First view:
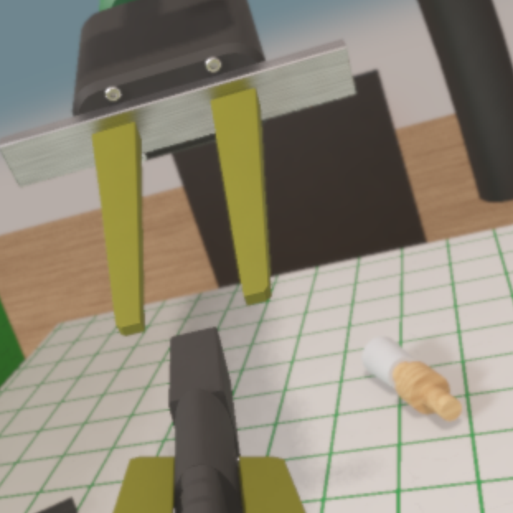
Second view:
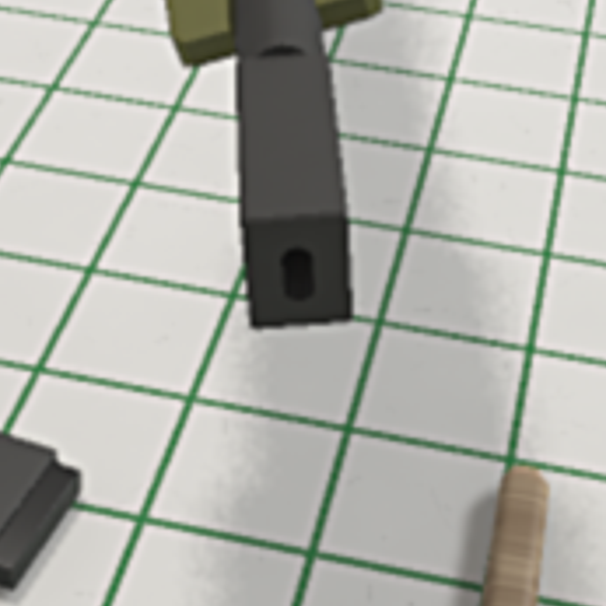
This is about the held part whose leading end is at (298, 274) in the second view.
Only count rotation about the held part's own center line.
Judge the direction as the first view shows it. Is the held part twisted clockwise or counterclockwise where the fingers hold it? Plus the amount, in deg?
counterclockwise, 14°
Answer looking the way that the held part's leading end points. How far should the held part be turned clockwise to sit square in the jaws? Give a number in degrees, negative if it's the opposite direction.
14
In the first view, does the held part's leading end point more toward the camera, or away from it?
away
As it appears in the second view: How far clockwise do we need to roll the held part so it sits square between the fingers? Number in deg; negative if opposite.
-14
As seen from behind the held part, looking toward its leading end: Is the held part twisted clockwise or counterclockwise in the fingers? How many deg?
counterclockwise, 14°
